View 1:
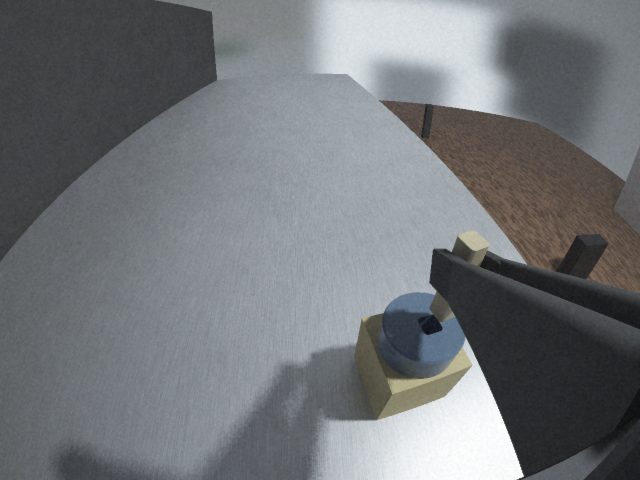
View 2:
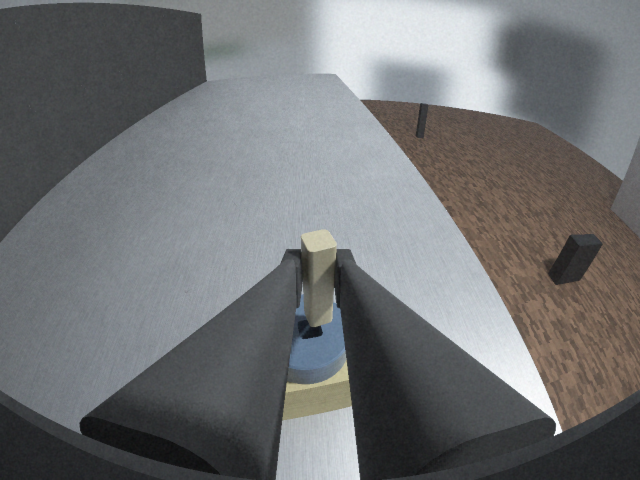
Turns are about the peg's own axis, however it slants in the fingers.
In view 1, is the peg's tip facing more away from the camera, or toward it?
Away

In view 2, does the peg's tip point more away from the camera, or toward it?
Away

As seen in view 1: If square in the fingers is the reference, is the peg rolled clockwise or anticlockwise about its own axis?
Anticlockwise
